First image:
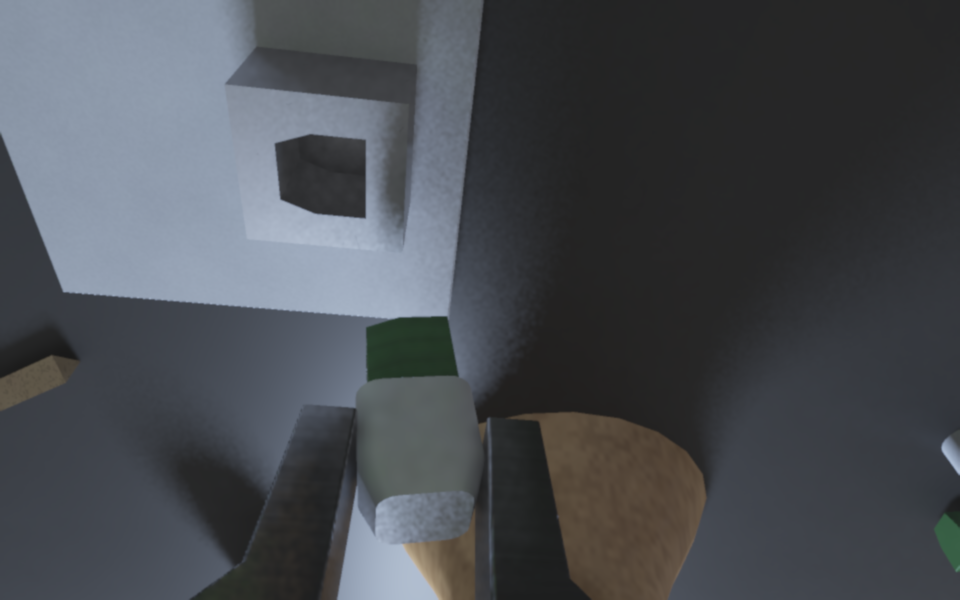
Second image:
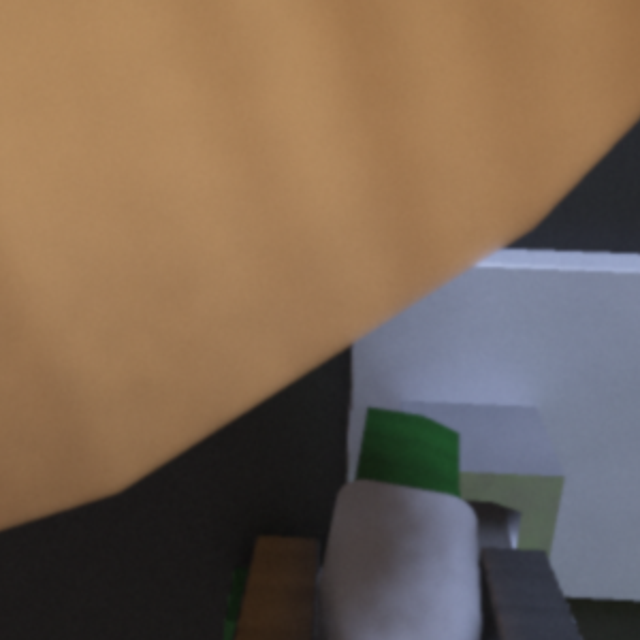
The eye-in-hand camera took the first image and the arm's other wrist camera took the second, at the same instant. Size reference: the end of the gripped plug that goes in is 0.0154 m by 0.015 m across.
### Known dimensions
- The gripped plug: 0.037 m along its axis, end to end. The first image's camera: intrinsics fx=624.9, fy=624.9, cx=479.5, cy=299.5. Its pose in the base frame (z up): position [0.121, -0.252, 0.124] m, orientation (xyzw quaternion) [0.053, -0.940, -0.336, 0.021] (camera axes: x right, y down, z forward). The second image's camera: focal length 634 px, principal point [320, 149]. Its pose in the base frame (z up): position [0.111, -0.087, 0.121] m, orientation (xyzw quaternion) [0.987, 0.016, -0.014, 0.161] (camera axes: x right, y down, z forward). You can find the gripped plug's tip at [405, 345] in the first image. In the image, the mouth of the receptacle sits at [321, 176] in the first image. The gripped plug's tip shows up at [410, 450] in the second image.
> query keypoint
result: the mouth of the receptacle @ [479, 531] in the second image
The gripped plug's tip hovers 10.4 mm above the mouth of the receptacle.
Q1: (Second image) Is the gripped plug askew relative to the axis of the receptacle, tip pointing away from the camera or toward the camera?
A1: away
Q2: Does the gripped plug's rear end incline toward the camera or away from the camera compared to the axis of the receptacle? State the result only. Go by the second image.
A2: toward
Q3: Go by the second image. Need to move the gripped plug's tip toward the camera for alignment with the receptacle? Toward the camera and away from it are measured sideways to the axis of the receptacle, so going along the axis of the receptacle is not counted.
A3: no
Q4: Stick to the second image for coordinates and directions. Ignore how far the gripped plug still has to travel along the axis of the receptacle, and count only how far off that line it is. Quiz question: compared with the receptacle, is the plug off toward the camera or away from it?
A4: Toward it
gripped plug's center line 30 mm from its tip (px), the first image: [420, 479]
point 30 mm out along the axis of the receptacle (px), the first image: [280, 281]
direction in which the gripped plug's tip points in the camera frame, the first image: [-0.16, -0.65, 0.75]
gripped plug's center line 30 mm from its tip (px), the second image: [395, 632]
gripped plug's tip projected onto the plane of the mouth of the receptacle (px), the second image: [404, 406]
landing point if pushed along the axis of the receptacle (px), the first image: [409, 310]
